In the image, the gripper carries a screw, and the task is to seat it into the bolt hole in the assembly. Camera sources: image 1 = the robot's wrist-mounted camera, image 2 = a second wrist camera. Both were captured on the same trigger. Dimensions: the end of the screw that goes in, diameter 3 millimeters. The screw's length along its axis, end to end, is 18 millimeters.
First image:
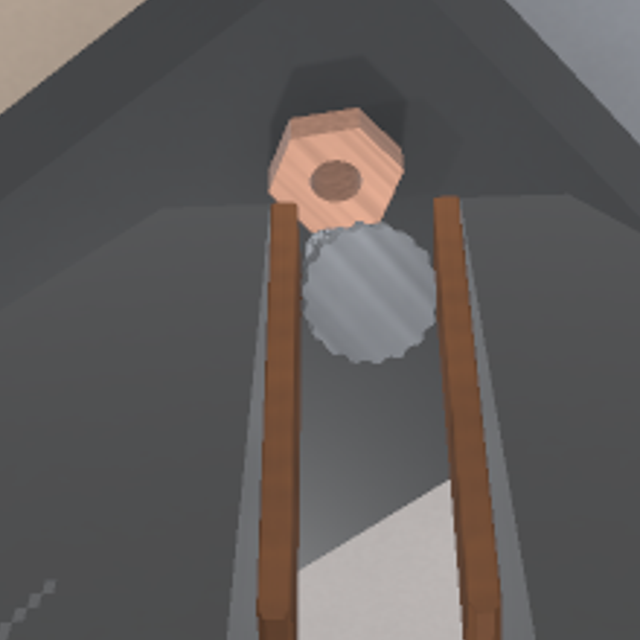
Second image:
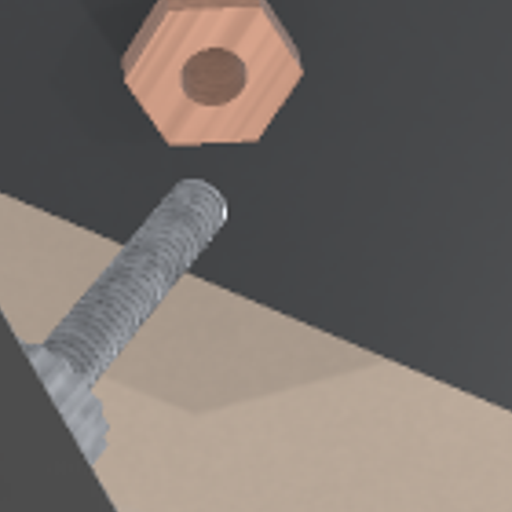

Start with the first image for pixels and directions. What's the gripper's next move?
Swing the screw's rear end 7° left and 31° to the far side, pivoting on its tip. Move the screw 0.7 mm right and 1.9 mm to the far side. Then slide it straight in.
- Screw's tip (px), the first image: [328, 251]
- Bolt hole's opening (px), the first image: [335, 181]
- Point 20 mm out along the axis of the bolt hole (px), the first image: [345, 387]
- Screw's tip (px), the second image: [200, 203]
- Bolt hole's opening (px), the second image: [213, 77]
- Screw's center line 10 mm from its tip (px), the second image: [100, 324]
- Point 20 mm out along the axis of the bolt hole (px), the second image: [254, 304]
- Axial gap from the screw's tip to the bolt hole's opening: 9.8 mm
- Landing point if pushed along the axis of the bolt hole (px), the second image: [185, 100]
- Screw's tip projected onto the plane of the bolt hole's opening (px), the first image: [324, 159]
